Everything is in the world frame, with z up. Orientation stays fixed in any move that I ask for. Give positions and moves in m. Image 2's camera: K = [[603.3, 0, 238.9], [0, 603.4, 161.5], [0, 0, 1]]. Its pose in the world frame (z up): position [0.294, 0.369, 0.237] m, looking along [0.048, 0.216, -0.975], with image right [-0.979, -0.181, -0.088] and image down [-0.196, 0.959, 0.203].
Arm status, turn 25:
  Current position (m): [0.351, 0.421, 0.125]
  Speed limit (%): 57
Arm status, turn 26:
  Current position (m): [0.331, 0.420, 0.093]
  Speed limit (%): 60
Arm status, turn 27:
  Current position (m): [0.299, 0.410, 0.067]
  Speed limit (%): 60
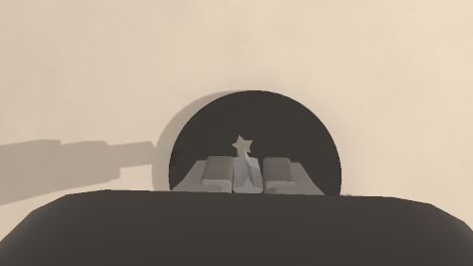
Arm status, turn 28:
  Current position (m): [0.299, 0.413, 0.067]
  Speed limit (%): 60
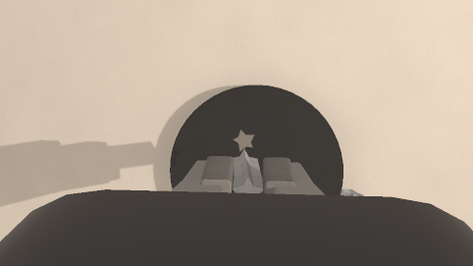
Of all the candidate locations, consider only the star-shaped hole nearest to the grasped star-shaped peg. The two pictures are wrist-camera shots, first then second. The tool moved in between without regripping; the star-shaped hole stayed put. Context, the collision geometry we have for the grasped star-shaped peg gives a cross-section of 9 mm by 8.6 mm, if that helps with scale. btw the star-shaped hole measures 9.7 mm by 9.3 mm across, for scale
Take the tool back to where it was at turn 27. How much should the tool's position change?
[0.000, -0.003, 0.000]
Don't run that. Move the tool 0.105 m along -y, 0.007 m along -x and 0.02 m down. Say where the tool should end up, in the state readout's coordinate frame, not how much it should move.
[0.292, 0.308, 0.047]
